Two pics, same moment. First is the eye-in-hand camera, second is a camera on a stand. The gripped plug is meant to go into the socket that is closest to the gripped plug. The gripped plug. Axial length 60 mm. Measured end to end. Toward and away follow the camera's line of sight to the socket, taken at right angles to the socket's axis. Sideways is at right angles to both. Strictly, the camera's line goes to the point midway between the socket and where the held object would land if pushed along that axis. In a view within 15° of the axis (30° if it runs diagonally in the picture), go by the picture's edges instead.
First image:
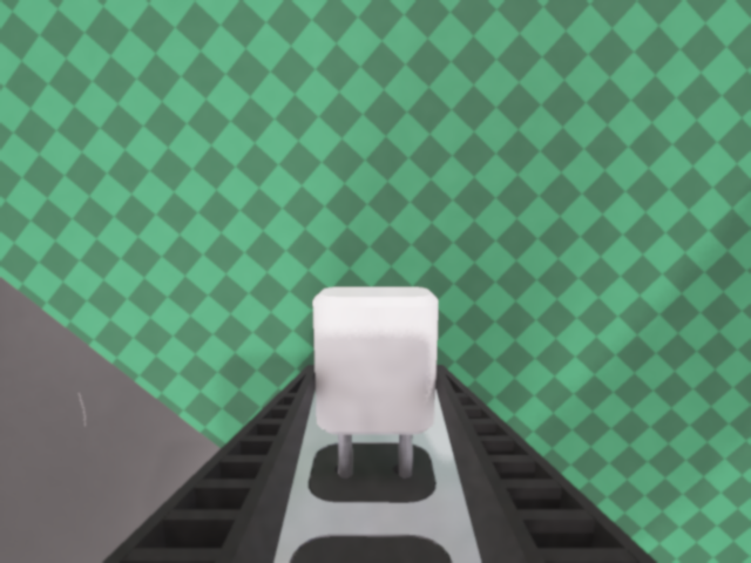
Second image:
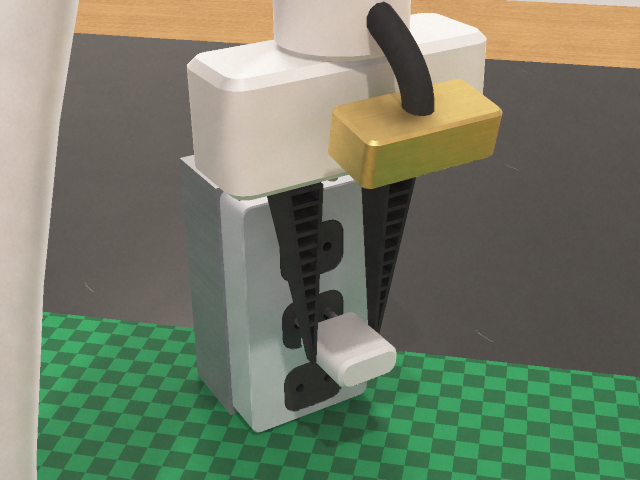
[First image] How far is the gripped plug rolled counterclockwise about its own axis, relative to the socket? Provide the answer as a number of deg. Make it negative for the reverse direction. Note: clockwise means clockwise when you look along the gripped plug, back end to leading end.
0
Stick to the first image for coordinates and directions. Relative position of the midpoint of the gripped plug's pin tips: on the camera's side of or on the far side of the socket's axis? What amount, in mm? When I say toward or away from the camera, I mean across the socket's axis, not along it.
3 mm to the camera's side
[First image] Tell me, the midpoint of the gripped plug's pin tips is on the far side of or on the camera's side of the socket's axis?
camera's side
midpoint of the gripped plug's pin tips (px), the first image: [375, 475]
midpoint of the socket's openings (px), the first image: [372, 469]
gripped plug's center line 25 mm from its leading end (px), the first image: [375, 402]
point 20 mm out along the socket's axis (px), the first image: [372, 412]
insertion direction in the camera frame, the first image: [0.00, 0.98, 0.19]
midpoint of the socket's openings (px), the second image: [313, 319]
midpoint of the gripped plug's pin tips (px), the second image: [311, 315]
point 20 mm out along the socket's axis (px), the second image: [331, 336]
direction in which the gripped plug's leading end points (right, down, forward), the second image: [-0.51, -0.40, 0.76]
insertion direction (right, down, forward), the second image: [-0.51, -0.40, 0.76]
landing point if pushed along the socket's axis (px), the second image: [311, 315]
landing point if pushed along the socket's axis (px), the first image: [375, 475]
